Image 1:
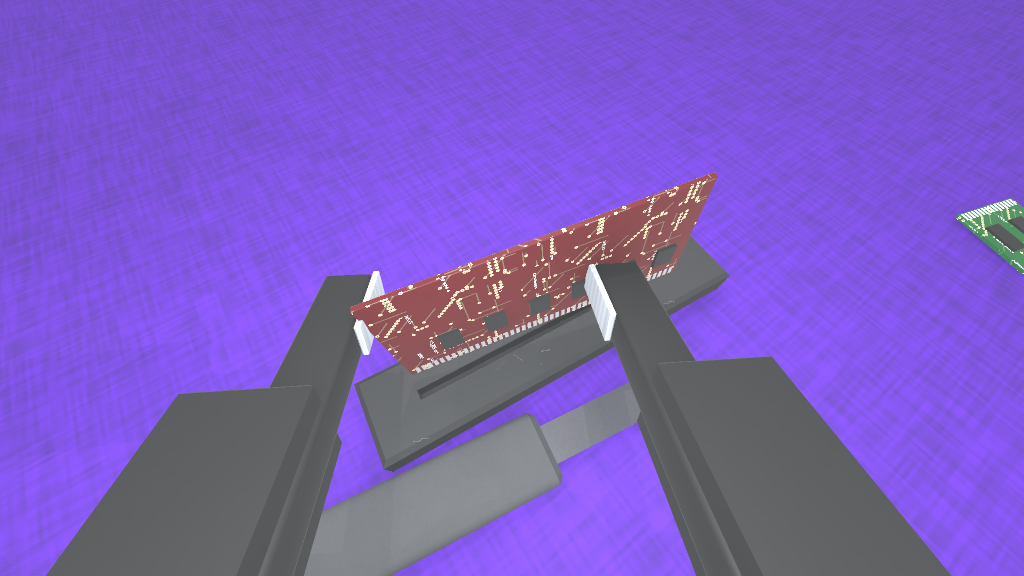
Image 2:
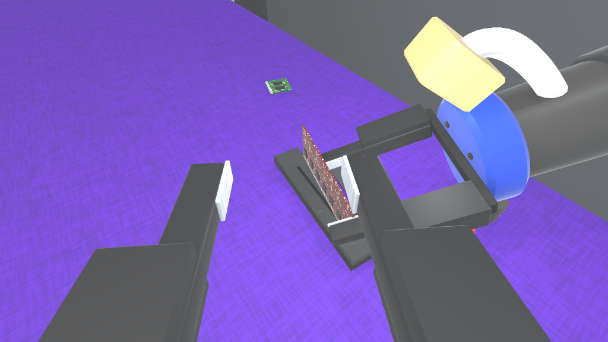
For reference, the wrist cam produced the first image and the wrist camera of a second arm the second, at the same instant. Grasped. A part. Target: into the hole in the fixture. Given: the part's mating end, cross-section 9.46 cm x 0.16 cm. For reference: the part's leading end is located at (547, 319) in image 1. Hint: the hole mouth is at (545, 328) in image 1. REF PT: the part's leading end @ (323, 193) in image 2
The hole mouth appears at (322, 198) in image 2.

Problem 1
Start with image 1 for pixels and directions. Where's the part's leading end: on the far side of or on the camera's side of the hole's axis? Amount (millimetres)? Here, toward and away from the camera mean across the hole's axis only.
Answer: camera's side, 0.6 mm

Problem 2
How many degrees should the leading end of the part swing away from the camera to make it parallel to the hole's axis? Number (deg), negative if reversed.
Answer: 0

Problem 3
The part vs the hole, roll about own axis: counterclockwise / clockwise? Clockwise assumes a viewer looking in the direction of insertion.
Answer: clockwise

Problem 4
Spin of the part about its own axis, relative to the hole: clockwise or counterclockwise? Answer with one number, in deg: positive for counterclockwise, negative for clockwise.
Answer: -8

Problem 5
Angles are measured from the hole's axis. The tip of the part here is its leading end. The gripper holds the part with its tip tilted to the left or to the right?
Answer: The tip is tilted to the right.

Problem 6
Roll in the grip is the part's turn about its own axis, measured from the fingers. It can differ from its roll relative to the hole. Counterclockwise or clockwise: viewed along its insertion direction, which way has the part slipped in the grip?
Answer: It has slipped counterclockwise in the grip.

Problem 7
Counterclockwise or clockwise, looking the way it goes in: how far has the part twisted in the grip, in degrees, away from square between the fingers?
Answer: counterclockwise, 17 degrees

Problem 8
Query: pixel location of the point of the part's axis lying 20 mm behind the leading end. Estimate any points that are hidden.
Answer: (545, 288)

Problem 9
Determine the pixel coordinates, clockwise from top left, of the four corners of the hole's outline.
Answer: (420, 388), (647, 271), (652, 277), (423, 397)

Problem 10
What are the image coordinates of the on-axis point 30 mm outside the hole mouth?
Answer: (554, 285)

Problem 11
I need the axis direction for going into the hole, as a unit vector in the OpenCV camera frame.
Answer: [-0.01, 0.50, 0.87]

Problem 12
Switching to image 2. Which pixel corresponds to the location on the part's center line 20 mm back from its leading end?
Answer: (324, 180)

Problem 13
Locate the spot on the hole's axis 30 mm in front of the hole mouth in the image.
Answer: (324, 177)

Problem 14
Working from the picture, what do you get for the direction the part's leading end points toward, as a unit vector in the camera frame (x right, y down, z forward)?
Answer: [0.02, 0.58, 0.81]

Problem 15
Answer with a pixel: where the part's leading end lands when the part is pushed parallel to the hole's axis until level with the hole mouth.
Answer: (323, 198)

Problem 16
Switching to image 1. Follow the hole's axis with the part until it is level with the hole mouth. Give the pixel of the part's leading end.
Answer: (545, 329)

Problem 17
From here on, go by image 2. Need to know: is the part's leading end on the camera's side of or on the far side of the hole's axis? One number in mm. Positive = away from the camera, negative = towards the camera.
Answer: -0.2
